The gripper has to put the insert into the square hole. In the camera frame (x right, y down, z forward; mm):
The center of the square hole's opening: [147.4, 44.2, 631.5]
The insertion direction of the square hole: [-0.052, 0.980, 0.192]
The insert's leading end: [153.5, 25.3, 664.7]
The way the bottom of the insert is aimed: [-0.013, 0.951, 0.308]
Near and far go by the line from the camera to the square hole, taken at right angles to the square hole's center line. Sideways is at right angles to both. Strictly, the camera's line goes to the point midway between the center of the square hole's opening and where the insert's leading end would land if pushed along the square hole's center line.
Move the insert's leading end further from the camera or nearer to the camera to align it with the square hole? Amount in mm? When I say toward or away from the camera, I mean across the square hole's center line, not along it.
36.4 mm nearer
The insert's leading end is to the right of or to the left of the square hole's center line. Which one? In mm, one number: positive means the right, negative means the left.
-3.6
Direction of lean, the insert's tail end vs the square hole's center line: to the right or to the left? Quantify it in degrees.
0°
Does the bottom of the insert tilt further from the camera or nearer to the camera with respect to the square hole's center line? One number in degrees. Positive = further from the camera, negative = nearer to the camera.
7
